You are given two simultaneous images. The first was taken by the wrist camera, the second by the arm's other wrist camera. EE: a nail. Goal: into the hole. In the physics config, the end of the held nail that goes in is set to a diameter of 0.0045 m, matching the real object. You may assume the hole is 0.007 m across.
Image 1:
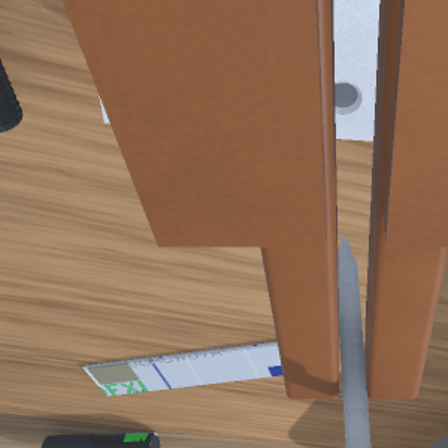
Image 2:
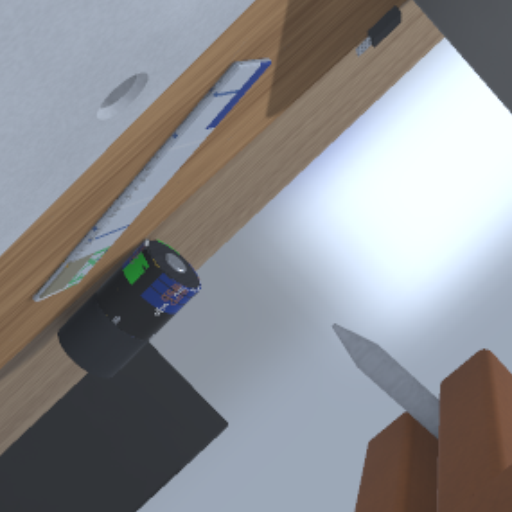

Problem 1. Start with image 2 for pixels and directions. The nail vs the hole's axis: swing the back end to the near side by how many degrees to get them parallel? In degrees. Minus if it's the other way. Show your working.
If it were straight, the nail would be seen about 90° from end-on
It's seen about 100° from end-on
Its back end leans 100 - 90 = 10° to the far side, so its tip points to the near side
=> 10

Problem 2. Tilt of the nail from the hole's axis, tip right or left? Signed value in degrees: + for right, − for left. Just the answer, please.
-5

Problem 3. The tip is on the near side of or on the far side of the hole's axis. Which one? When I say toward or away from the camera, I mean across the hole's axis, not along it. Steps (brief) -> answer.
Image 2: tip at (333, 324), hole at (122, 96)
Image 1: tip at (344, 236), hole at (342, 98)
Let g be the gap along the axis, d the offset away from image 2's camera, and s the offset to the right in image 2
s ≈ -0.4 mm
In image 2 it looks 40.6 mm out along the axis: 0.96 g + 0.29 d = 40.6
In image 1 it looks 26.4 mm out along the axis: 0.61 g + 0.76 d + 0.24 s = 26.4
Solving: g = 41.9 mm, d = 1.2 mm
=> Far side
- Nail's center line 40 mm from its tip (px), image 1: (357, 425)
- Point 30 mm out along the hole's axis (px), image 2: (275, 259)
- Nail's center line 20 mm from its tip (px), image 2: (431, 413)
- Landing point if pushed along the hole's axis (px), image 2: (123, 100)
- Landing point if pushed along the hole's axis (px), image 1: (339, 102)

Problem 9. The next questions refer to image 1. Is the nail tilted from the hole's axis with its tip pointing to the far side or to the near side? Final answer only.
Near side

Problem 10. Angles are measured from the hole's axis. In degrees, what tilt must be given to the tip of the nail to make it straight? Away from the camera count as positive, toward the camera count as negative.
+12°

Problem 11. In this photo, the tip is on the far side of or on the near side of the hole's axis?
Far side
